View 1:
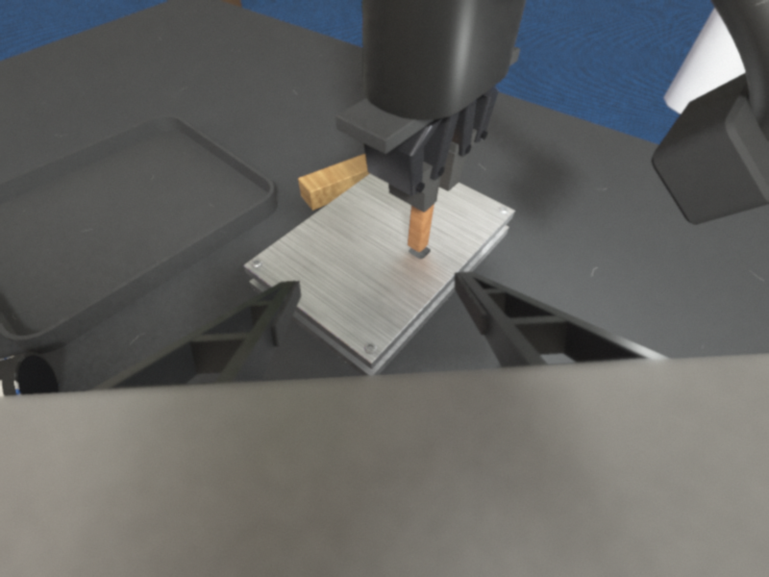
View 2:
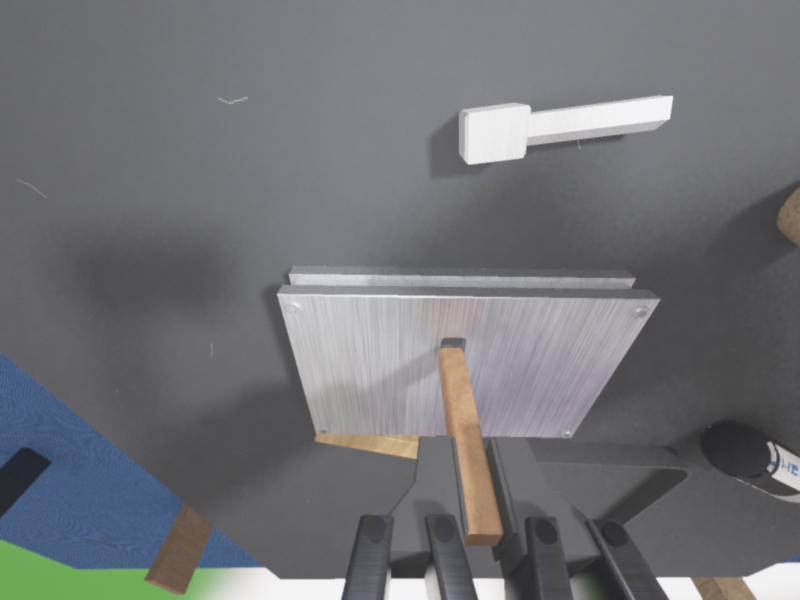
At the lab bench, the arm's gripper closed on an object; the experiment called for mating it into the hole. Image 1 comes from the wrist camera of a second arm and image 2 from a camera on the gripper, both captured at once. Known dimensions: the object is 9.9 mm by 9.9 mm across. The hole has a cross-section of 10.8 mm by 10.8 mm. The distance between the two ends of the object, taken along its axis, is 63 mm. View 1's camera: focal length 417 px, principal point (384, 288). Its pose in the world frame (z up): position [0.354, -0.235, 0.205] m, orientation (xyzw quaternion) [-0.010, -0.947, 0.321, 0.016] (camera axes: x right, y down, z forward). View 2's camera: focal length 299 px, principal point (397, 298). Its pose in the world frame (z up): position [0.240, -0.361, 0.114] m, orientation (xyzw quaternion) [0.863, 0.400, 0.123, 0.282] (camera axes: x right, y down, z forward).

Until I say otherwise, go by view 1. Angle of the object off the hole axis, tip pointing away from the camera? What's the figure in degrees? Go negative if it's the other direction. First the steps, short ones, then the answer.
Tip at (417, 244)
20 mm back along its center line: (420, 219)
If it were straight, that would be at (420, 219)
The difference has a component of 0.0 px away from the camera
At about 1.24 px/mm, that's 0.0 / 1.24 = 0.0 mm
Its back end leans asin(0.0 / 20) = 0° that way
Answer: 0
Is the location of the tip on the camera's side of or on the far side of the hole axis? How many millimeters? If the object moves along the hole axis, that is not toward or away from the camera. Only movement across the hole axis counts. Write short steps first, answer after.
View 1: tip at (417, 244), hole at (419, 250)
View 2: tip at (450, 355), hole at (452, 346)
Let g be the gap along the axis, d the offset away from view 1's camera, and s the offset to the right in view 1
s ≈ -1.7 mm
In view 1 it looks 3.4 mm out along the axis: 0.68 g + 0.73 d = 3.4
In view 2 it looks -1.9 mm across the axis (right is positive): -0.96 d - 0.29 s = -1.9
Solving: g = 2.3 mm, d = 2.5 mm
Answer: Far side, 2.5 mm
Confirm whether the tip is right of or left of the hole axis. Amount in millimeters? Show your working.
Tip at (417, 244), hole at (419, 250)
Gap along the axis ≈ 2.4 mm
Pushed straight in, it lands at (417, 247)
Its miss has a component of 2.8 px left
Scale that way ≈ 1.68 px/mm
Offset = 2.8 / 1.68 = 1.7 mm
Answer: Left, 1.7 mm
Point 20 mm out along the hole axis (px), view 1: (422, 226)
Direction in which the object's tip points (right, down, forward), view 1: [-0.03, 0.61, 0.79]
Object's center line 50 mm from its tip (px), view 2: (472, 482)
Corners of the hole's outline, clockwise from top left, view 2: (441, 337), (467, 337), (463, 355), (439, 355)
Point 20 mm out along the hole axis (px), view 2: (460, 385)
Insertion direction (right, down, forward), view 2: [0.01, -0.59, 0.81]
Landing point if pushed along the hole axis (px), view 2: (449, 351)
